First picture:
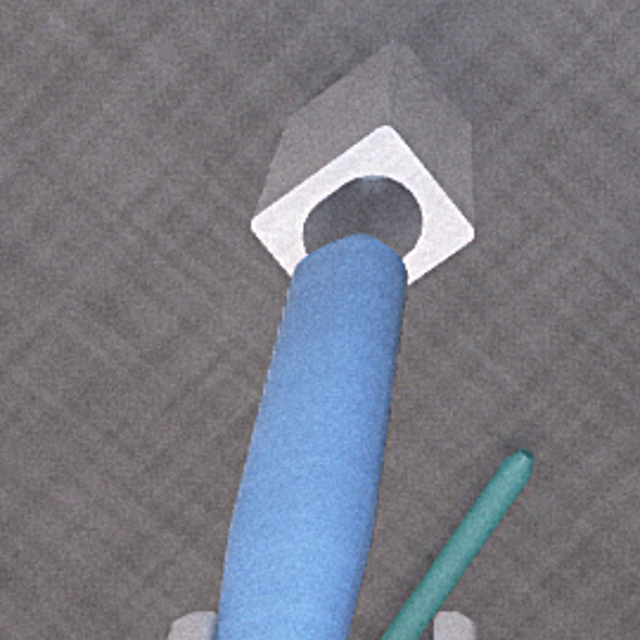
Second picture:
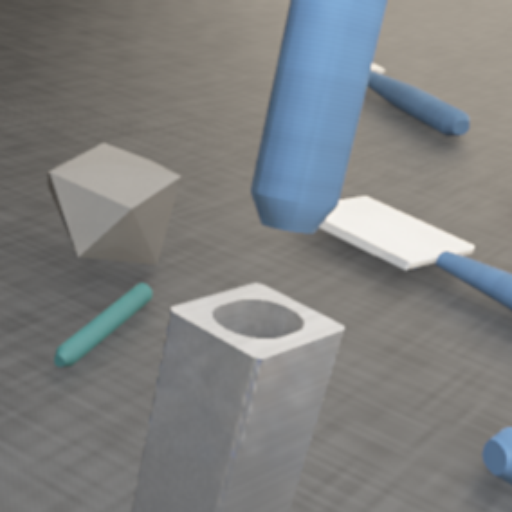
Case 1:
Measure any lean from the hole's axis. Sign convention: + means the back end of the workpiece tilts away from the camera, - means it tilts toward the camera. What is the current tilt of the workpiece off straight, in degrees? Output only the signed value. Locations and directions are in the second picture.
+13
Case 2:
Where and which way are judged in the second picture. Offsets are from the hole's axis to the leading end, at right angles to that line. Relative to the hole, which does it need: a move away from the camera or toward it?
away
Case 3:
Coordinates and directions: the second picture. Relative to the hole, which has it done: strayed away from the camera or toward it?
toward
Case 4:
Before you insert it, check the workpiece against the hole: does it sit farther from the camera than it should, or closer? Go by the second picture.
Closer
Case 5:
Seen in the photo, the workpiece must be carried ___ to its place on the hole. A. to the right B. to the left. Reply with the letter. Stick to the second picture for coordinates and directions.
B
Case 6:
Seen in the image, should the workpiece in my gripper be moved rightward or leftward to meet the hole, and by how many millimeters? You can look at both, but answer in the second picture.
Leftward, 1 mm
